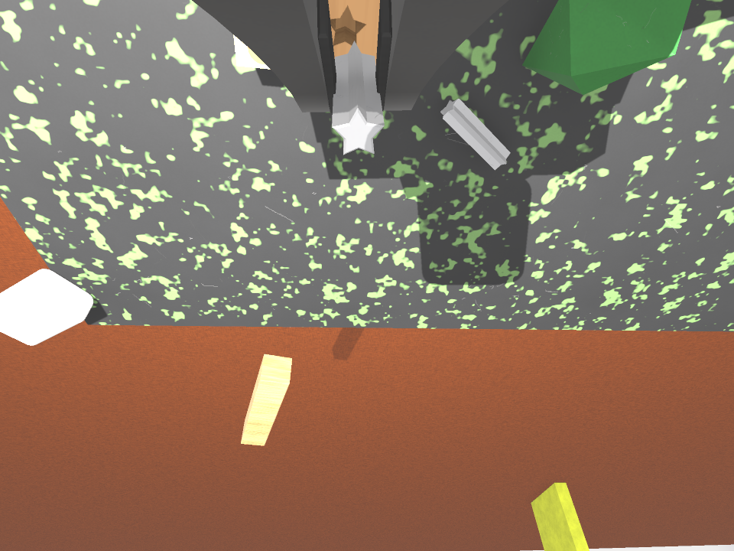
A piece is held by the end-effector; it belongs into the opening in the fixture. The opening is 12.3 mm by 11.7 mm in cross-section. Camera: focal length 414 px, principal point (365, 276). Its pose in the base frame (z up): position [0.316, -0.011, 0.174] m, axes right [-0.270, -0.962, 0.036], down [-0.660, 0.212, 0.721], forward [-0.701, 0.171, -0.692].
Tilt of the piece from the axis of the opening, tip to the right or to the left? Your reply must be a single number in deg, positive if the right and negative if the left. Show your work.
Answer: Tip at (354, 62)
30 mm back along its center line: (357, 111)
If it were straight, that would be at (357, 111)
The difference has a component of 0.0 px to the right
At about 4.49 px/mm, that's 0.0 / 4.49 = 0.0 mm
Its back end leans asin(0.0 / 30) = 0° that way
Answer: 0

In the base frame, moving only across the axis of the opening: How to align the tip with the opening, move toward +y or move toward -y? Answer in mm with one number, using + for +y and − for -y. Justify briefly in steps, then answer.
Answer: Move to the right ≈ -2.3 mm, along [-0.26, -0.96, 0.00]
Move away from the viewer ≈ -0.7 mm, along [-0.96, 0.26, 0.00]
y: -2.3 × -0.96 + -0.7 × 0.26 = 2.0 mm
Answer: 2.0

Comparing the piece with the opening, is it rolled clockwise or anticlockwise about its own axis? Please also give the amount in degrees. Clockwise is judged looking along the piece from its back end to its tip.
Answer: Anticlockwise, 7°

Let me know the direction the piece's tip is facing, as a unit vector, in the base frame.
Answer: [0.00, 0.00, -1.00]

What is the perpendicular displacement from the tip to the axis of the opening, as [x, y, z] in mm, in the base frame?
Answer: [1.3, 2.0, 0.0]

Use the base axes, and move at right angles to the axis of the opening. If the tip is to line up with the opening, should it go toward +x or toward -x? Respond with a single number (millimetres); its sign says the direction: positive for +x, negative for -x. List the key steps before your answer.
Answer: Move to the right ≈ -2.3 mm, along [-0.26, -0.96, 0.00]
Move away from the viewer ≈ -0.7 mm, along [-0.96, 0.26, 0.00]
x: -2.3 × -0.26 + -0.7 × -0.96 = 1.3 mm
Answer: 1.3

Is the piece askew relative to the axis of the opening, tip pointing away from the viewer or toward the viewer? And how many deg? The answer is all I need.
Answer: 0°

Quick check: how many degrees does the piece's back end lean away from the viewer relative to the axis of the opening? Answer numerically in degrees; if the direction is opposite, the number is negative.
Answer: 0

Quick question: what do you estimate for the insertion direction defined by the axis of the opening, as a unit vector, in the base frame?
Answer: [0.00, 0.00, -1.00]

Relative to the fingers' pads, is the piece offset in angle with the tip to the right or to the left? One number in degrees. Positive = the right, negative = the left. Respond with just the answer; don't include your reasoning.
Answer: -1

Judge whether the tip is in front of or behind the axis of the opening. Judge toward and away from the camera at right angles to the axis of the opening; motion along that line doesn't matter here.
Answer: Behind

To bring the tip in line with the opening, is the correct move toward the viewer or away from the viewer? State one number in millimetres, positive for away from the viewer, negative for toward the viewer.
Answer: -0.7

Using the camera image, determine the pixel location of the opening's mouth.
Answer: (346, 29)

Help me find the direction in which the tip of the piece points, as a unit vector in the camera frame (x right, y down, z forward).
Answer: [-0.04, -0.72, 0.69]

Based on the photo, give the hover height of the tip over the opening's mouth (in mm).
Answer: 27.2 mm

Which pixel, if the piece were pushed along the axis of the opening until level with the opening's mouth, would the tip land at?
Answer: (353, 31)
